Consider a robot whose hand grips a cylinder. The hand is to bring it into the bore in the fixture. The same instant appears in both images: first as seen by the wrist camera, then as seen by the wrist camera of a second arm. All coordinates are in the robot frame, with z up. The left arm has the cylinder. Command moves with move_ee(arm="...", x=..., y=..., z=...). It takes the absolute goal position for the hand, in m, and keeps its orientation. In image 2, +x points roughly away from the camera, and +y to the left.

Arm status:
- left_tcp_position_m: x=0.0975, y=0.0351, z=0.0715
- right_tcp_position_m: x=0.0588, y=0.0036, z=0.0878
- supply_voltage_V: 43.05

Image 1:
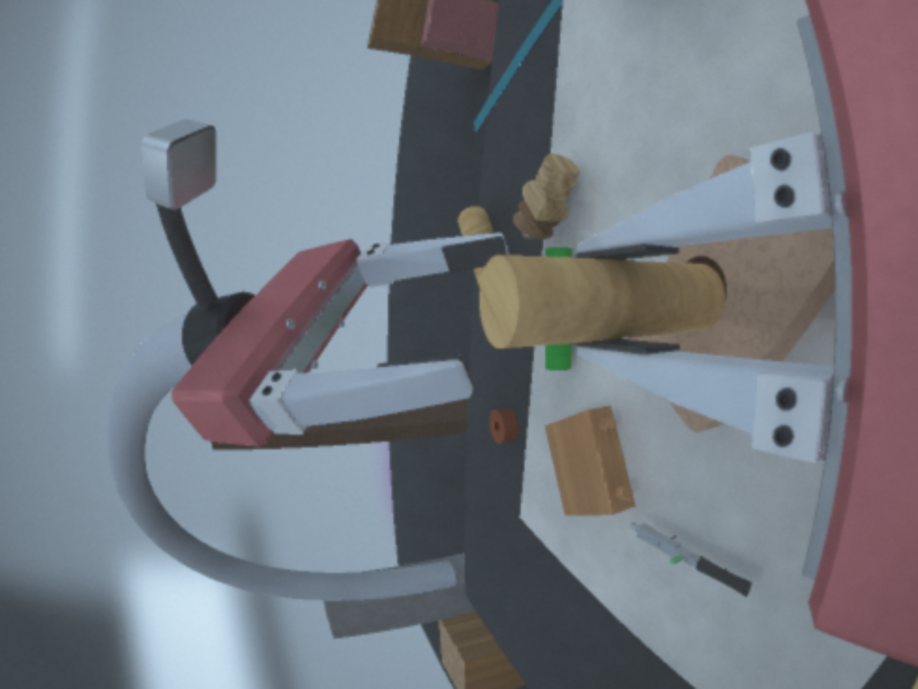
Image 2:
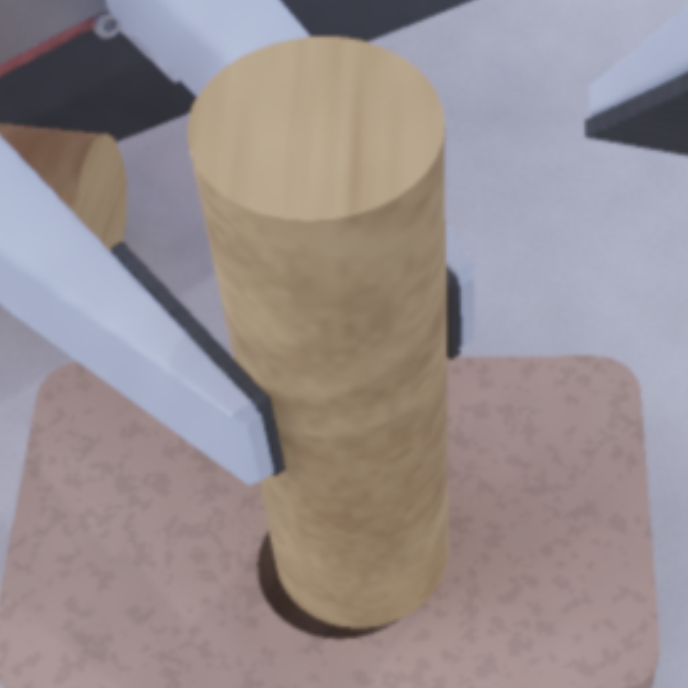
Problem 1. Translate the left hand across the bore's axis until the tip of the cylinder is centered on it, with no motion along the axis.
move_ee(arm="left", x=0.0958, y=0.0379, z=0.0715)

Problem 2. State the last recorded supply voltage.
43.05 V
